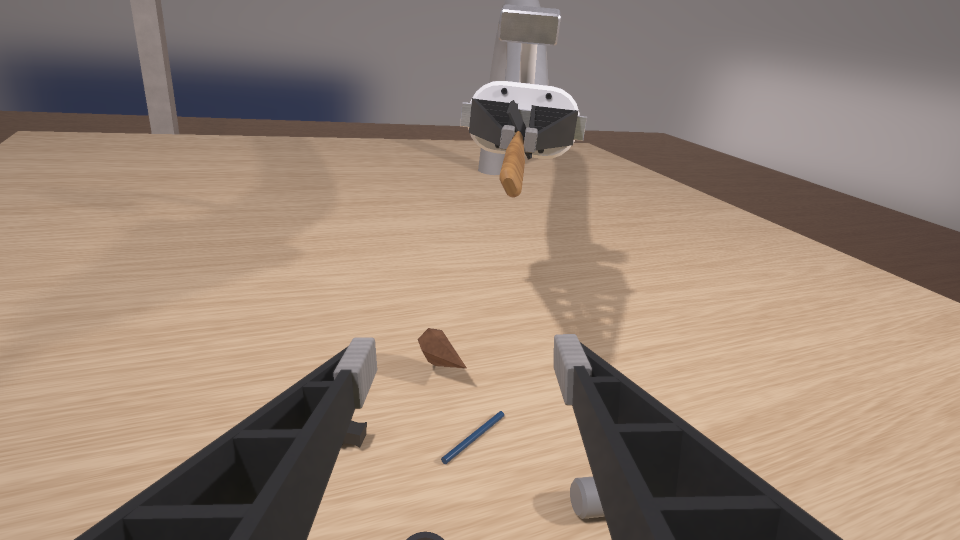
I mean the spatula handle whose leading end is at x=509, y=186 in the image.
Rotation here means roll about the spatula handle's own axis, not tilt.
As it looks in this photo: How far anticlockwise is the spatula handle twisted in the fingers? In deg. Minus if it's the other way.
32
